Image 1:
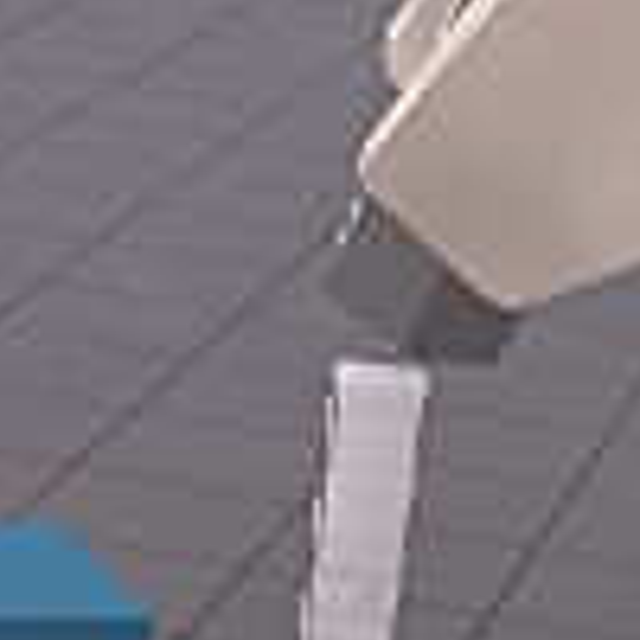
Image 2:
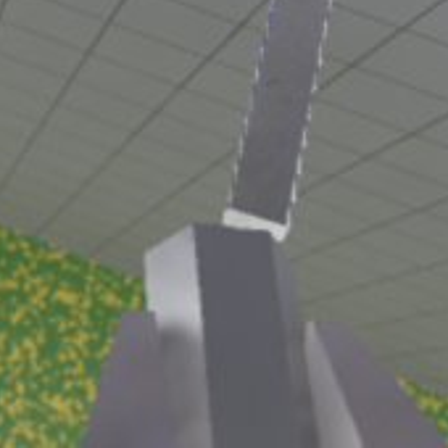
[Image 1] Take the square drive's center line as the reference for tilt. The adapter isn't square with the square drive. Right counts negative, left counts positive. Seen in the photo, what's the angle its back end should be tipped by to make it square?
16.7°

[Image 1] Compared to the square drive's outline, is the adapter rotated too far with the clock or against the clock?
against

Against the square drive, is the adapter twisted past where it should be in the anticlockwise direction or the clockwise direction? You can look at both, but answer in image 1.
anticlockwise

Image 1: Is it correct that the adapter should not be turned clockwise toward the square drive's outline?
No

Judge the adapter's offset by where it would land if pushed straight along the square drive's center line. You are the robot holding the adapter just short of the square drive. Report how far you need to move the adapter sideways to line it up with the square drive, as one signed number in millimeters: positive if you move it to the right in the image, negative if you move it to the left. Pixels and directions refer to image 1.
-2 mm

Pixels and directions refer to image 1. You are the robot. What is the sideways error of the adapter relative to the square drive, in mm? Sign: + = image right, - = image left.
+2 mm

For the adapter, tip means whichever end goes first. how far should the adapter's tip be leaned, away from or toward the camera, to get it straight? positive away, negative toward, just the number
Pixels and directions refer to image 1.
-16.3°

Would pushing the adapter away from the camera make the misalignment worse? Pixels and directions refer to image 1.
Yes

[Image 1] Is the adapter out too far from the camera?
Yes

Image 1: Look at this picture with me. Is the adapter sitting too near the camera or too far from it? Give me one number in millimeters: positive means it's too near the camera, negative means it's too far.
-3 mm
